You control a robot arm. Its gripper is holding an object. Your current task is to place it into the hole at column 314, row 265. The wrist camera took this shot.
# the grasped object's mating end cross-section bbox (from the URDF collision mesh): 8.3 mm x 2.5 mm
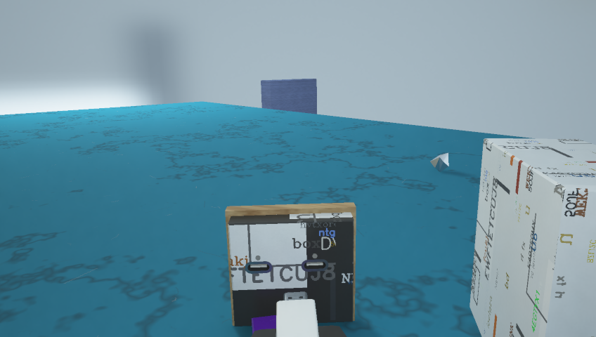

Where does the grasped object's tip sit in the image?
x=295, y=294
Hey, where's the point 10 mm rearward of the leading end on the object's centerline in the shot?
x=296, y=313
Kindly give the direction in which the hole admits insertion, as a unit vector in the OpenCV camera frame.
[-0.04, -0.22, 0.97]
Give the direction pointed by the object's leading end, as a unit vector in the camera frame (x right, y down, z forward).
[-0.05, -0.30, 0.95]
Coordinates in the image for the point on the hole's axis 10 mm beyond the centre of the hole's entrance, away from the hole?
x=316, y=278
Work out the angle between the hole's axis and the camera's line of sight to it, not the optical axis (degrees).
28
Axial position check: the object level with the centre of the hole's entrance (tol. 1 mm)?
No
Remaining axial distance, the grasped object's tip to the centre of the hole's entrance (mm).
22.2 mm
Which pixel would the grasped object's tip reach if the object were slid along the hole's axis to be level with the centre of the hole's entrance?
x=294, y=264
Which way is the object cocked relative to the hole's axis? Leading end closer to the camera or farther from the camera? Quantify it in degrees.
5° closer
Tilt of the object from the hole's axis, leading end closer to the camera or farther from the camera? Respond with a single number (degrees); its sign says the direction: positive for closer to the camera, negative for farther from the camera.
5
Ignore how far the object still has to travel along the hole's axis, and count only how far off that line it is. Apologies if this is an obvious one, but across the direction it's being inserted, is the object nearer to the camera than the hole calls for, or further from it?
nearer
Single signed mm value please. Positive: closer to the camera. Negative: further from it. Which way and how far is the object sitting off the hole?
1.3
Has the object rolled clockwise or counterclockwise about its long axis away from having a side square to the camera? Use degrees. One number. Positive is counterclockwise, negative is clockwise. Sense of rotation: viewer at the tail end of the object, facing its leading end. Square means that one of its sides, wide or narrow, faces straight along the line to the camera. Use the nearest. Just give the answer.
0
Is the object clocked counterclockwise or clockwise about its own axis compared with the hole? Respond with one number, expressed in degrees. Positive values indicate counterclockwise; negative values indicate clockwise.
1
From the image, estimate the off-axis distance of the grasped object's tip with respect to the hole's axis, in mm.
8.4
